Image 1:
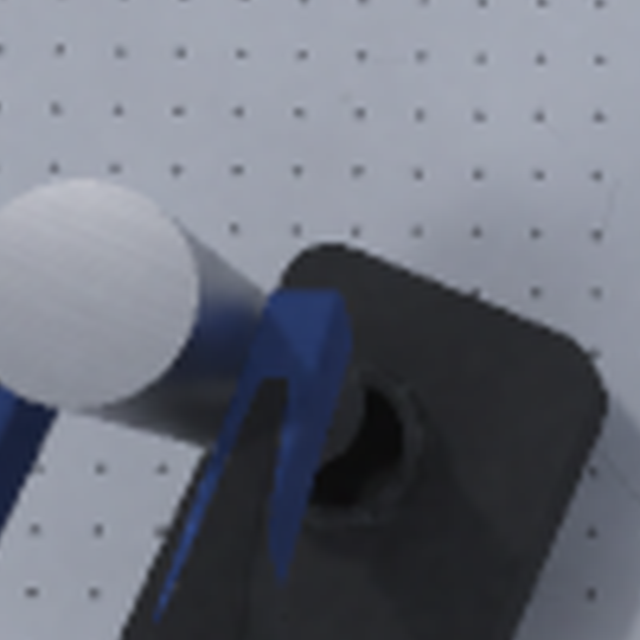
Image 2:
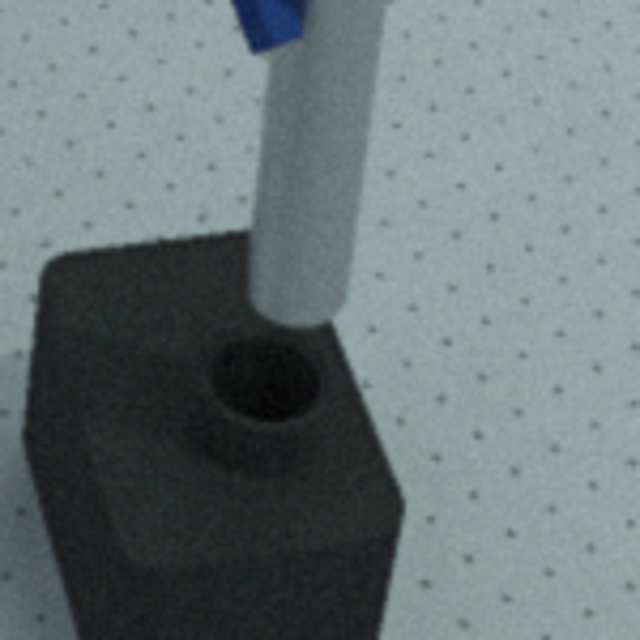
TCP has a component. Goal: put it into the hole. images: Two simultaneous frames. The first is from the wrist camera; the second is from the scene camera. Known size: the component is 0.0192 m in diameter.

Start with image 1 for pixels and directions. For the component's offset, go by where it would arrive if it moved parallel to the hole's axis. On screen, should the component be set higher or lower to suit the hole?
lower

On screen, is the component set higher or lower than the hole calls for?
higher

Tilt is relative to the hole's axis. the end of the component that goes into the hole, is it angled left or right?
left

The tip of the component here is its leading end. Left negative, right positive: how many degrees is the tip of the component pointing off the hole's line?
-3°
